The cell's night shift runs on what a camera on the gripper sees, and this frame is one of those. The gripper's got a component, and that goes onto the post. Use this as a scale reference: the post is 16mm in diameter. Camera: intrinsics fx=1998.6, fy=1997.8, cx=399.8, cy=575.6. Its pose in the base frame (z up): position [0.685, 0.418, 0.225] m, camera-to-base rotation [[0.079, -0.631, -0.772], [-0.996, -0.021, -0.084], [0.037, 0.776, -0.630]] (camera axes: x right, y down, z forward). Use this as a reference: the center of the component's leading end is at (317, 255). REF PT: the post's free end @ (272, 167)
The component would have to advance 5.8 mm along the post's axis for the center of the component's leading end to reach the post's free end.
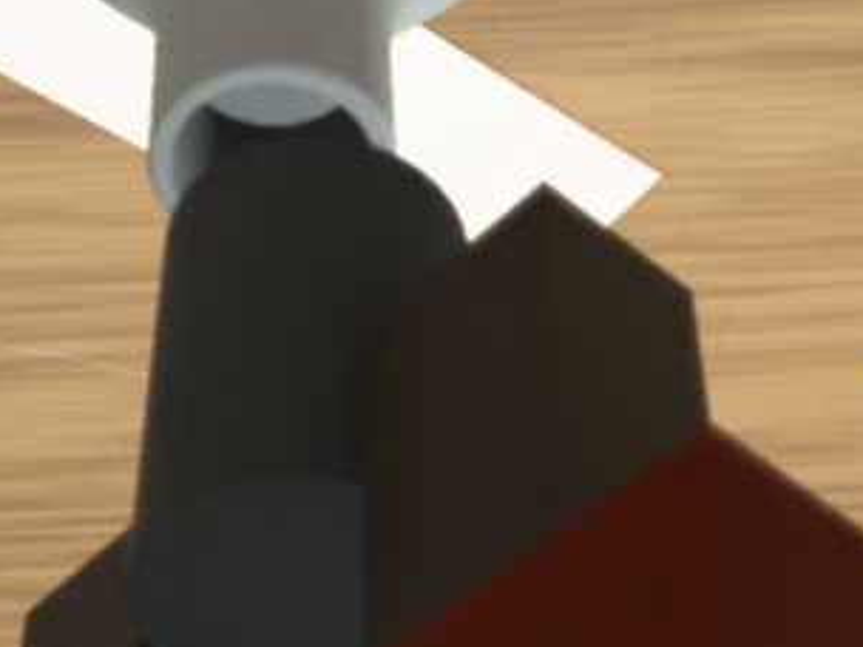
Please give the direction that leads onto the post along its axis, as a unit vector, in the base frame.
[0.00, 0.00, -1.00]

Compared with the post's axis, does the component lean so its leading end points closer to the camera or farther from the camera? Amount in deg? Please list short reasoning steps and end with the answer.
If it were straight, the component would be seen about 42° from end-on
It's seen about 41° from end-on
Its back end leans 42 - 41 = 1° closer to the camera, so its leading end points farther from the camera
Answer: Farther, 1°

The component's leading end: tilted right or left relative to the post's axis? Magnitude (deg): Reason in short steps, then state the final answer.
Leading end at (317, 255)
20 mm back along its center line: (308, 490)
If it were straight, that would be at (321, 494)
The difference has a component of 13.4 px left
At about 17.76 px/mm, that's 13.4 / 17.76 = 0.8 mm
Its back end leans asin(0.8 / 20) = 2° that way, so its leading end points right
Answer: Right, 2°

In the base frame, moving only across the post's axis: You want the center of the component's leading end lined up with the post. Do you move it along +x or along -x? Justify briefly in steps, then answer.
Move right ≈ -2.8 mm, along [0.04, -1.00, 0.00]
Move farther from the camera ≈ -2.2 mm, along [-1.00, -0.04, 0.00]
x: -2.8 × 0.04 + -2.2 × -1.0 = 2.1 mm
Answer: +x

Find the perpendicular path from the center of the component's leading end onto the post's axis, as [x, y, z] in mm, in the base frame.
[2.1, 2.9, 0.0]

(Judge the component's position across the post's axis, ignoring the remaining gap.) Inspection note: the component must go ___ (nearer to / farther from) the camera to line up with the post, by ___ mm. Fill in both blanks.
Nearer to, 2.2 mm

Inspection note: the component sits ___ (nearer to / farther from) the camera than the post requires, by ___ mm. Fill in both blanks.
Farther from, 2.2 mm

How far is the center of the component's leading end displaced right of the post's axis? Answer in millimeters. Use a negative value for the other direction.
2.8

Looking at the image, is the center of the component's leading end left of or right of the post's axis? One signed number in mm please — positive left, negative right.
-2.8

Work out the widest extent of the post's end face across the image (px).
252 px

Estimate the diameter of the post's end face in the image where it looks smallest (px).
198 px

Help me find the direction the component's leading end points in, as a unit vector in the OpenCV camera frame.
[0.00, -0.76, 0.65]

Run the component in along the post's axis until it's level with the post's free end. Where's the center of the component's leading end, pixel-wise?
(316, 195)

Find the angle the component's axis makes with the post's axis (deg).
2°
